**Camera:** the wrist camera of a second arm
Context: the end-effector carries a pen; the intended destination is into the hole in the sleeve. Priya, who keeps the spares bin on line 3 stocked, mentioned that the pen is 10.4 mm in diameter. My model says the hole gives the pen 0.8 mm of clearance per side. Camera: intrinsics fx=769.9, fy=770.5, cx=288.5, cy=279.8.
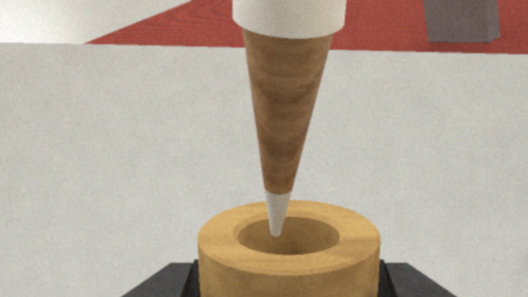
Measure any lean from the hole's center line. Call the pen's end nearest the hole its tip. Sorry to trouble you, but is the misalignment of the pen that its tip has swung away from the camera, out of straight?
Yes
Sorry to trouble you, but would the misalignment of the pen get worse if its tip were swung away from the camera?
Yes
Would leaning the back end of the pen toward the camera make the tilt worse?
Yes
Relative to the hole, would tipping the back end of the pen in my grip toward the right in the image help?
No
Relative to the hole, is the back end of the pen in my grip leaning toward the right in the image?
Yes
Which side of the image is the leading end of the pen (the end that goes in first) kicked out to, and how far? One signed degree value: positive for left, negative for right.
3°
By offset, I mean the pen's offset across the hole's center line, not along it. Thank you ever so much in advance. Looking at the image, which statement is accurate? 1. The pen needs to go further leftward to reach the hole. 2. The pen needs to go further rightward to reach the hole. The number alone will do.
2
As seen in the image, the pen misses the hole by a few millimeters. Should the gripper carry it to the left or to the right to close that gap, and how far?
To the right, 2 mm
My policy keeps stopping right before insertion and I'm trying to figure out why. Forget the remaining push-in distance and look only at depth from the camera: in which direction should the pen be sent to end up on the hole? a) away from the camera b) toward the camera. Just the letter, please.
a
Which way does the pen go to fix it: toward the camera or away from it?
Away from the camera, 3 mm.
